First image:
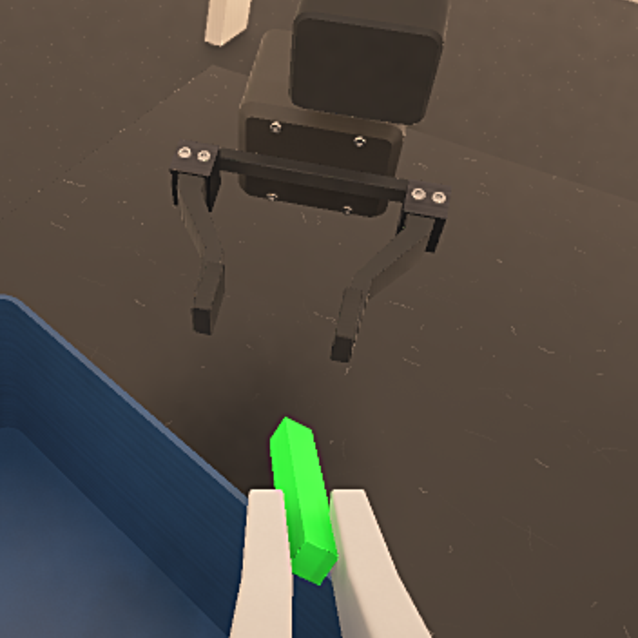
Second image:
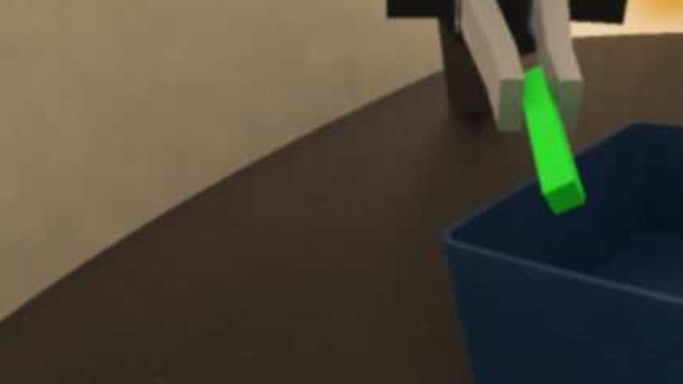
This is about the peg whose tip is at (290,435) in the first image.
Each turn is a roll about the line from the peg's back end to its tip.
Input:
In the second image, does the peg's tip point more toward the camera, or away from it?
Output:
toward
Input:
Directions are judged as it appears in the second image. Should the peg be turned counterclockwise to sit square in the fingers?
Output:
no
